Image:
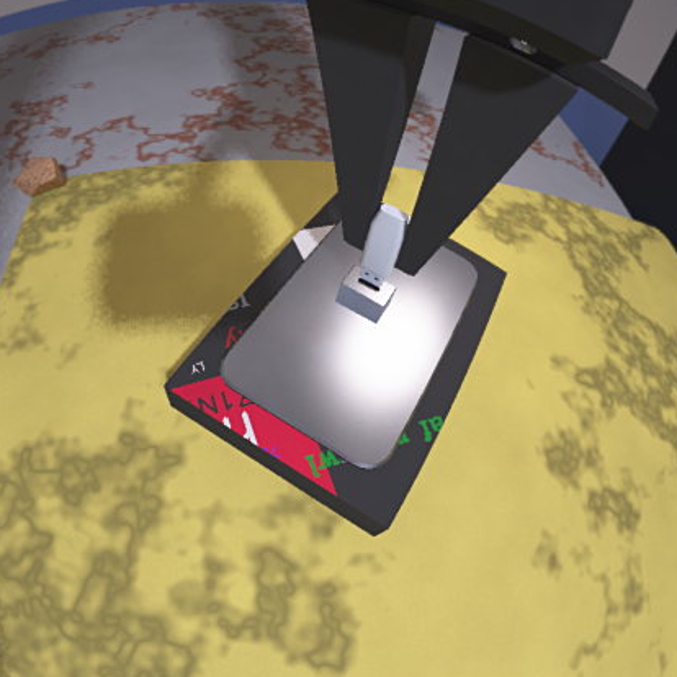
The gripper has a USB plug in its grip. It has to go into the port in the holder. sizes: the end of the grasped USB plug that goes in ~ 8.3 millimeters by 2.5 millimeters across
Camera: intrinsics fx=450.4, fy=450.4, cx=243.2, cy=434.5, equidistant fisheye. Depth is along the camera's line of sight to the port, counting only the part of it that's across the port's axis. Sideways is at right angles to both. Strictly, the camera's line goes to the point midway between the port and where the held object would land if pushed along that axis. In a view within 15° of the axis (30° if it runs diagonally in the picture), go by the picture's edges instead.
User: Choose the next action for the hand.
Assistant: It's lined up and straight, so push it straight in.

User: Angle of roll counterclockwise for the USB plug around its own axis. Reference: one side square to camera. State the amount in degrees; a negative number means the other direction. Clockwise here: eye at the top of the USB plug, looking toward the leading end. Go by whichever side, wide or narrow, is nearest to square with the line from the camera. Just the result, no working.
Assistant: -11
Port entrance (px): [369, 285]
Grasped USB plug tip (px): [370, 280]
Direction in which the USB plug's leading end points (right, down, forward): [0.00, 0.36, 0.93]
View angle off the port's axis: 43 degrees
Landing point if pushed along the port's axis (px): [369, 285]
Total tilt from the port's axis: 0 degrees
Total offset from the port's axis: 0 mm
